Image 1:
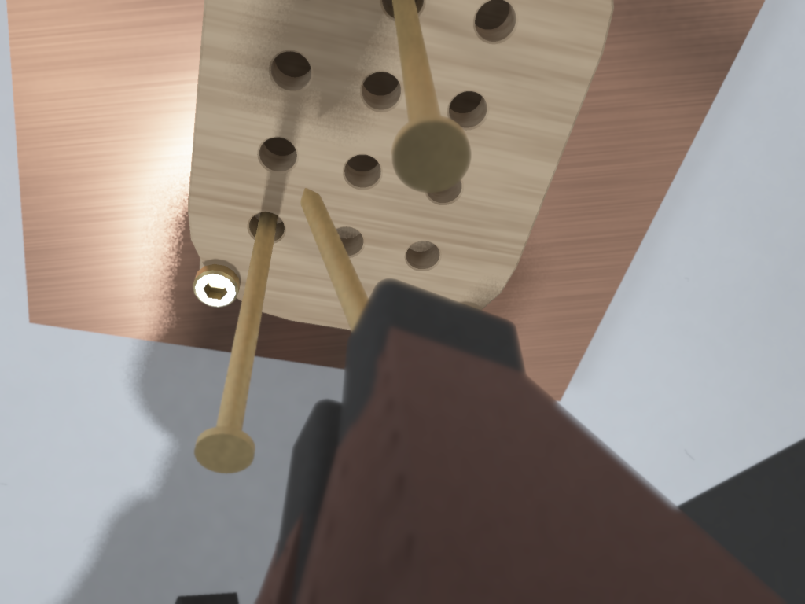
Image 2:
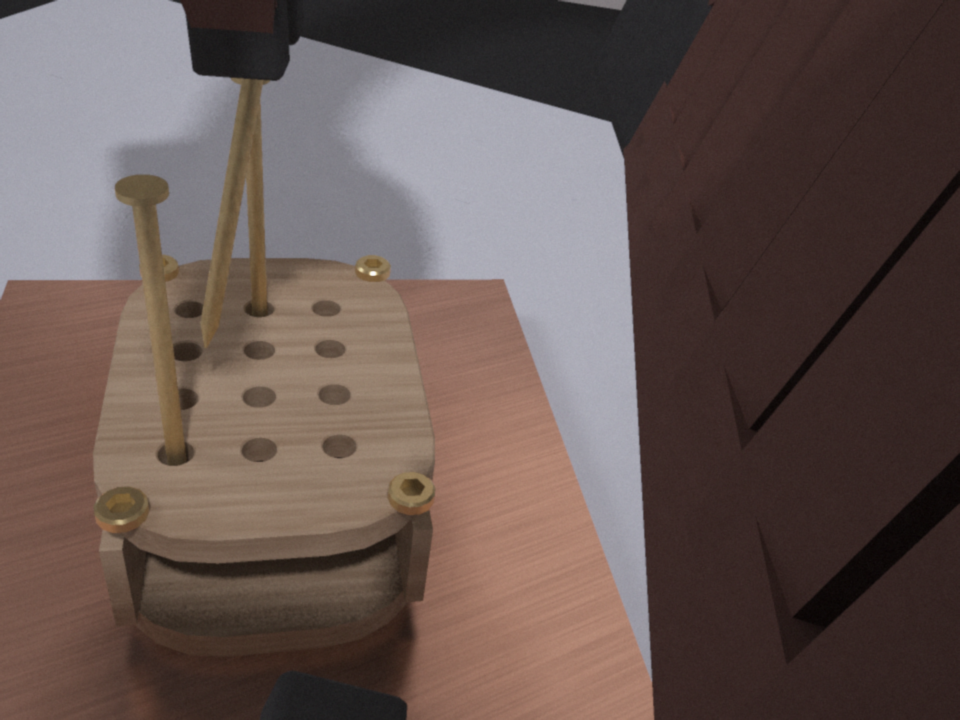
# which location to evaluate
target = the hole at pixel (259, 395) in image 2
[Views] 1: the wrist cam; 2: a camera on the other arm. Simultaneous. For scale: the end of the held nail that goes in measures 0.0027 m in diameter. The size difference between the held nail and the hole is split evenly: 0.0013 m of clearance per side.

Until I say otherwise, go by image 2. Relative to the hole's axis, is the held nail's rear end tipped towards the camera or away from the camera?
Away
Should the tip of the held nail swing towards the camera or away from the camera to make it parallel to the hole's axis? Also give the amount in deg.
Away, 7°
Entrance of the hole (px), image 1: [362, 172]
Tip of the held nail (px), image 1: [305, 189]
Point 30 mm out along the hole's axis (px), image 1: [364, 297]
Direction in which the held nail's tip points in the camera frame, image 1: [-0.27, -0.51, 0.82]
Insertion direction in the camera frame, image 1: [-0.04, -0.60, 0.80]
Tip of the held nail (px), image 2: [205, 347]
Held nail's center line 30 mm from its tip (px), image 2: [238, 163]
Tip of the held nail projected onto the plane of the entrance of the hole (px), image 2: [209, 394]
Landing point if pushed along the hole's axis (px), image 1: [309, 156]
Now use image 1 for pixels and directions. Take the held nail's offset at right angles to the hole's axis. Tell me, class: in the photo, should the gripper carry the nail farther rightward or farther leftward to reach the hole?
It should carry it farther rightward.
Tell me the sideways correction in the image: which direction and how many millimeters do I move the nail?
Right, 8 mm
